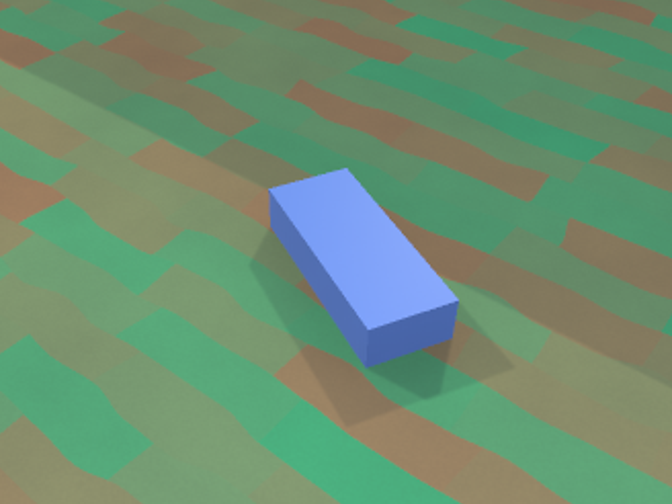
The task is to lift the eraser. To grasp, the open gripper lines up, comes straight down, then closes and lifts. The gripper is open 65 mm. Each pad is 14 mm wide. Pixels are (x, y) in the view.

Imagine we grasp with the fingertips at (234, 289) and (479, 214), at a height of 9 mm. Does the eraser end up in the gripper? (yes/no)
yes
